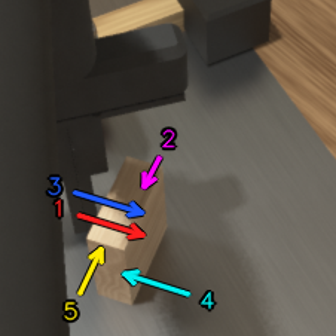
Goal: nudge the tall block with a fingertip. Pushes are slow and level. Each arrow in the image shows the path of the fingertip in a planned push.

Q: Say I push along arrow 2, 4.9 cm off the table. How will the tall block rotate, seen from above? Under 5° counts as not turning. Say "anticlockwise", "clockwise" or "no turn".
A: no turn
